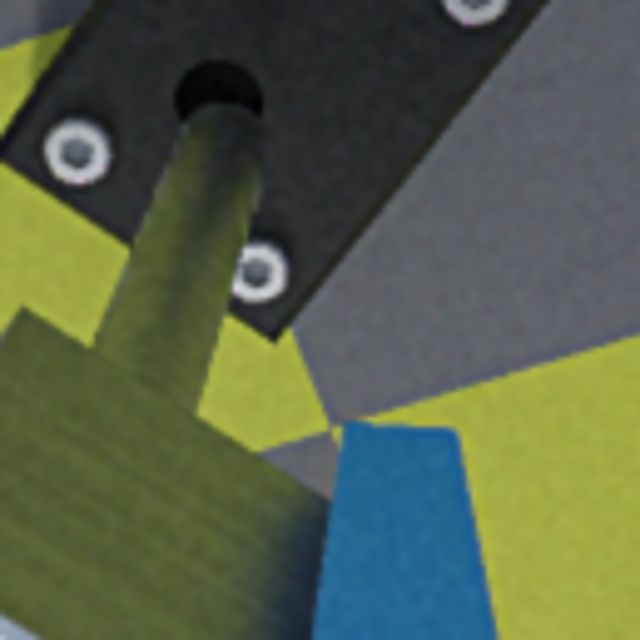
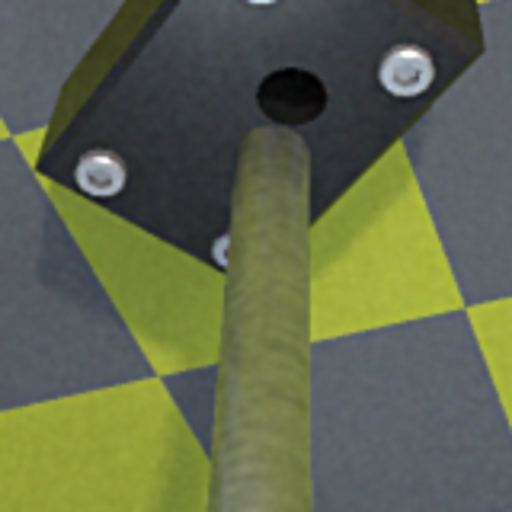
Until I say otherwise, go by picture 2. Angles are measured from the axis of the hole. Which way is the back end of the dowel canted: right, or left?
It's canted right.
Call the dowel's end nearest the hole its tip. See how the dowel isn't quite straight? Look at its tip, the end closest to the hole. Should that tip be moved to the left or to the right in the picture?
Right
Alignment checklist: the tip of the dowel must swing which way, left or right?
right
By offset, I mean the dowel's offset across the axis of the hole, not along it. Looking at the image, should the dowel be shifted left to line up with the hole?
No
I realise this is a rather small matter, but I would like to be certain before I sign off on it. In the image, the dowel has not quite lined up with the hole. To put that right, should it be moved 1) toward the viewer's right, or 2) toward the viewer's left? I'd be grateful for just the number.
1
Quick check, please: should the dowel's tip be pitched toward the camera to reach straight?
Yes
